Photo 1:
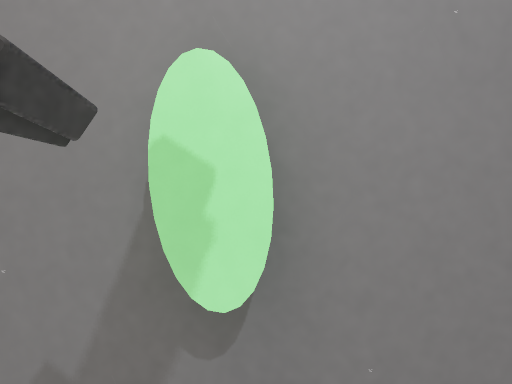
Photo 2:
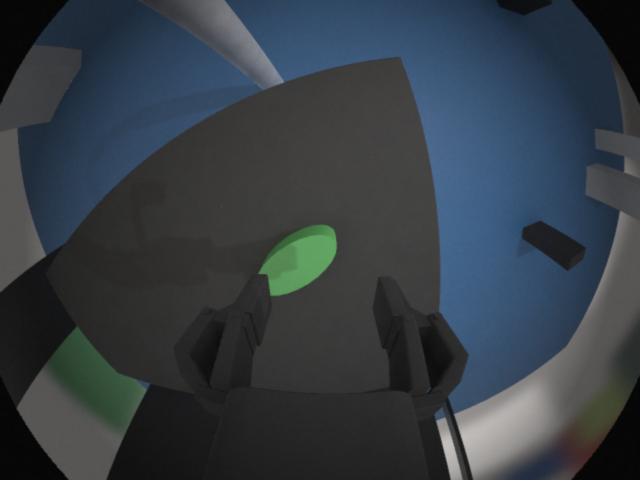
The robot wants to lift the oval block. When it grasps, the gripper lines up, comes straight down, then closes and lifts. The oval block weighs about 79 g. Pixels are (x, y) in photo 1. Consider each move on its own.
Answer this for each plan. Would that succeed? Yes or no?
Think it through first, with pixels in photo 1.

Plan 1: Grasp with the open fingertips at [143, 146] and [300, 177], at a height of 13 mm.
Way in: clear.
The fingers overlap it by 13 mm from their tips.
Width at the pads: 48 mm
Once gripped, the pads press on it about 5° from head-on.
Weight: about 79 g
Center of mass: [213, 181], 9 mm horizontally from the middle of where it's gripped
The pads can hold that.
Answer: Yes

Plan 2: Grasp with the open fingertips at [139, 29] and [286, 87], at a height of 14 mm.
Way in: clear.
The fingers overlap it by 11 mm from their tips.
They meet a corner or a slope.
That's too steep for friction to hold.
Answer: No
